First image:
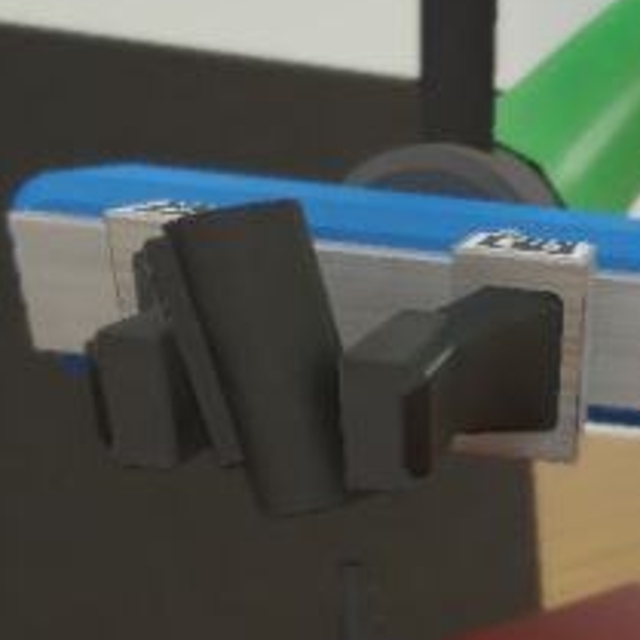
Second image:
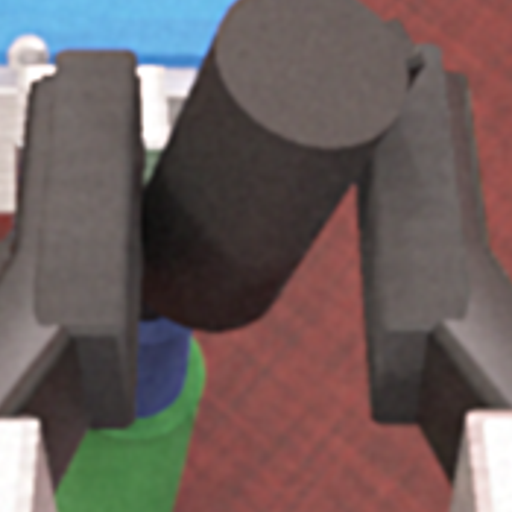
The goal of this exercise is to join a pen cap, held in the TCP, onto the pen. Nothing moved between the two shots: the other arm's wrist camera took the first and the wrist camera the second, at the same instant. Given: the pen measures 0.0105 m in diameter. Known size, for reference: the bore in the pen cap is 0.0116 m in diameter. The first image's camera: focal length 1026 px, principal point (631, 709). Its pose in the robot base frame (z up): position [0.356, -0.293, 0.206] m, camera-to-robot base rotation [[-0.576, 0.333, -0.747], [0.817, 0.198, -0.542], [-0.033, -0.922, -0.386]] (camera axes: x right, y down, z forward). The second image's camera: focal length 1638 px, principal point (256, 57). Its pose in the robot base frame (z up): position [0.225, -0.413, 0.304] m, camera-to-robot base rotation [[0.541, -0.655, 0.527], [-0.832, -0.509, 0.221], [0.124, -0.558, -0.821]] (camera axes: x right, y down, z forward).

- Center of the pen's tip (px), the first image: (351, 563)
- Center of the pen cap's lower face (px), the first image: (322, 501)
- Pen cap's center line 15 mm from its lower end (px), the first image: (278, 362)
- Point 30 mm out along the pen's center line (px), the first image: (309, 264)
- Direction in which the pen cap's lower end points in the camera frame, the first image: [0.19, 0.90, 0.39]
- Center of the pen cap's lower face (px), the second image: (204, 257)
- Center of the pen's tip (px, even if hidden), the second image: (154, 239)
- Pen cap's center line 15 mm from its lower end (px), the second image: (254, 166)
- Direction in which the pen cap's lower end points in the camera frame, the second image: [-0.28, 0.55, 0.79]
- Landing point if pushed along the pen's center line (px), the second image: (197, 289)
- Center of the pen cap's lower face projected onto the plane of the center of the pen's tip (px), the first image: (330, 553)

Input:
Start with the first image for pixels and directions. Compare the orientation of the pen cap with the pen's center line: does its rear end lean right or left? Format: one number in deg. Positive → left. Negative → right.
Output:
9

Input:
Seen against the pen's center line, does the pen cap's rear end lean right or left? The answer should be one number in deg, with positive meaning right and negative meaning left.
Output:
-9

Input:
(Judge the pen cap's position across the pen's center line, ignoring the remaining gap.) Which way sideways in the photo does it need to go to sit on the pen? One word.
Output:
right

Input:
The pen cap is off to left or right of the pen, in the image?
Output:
Left

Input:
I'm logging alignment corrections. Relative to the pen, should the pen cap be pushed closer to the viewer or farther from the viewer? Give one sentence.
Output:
It should be pushed closer to the viewer.

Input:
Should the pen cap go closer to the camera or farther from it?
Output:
Closer

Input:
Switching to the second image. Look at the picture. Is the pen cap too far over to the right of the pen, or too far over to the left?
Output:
right
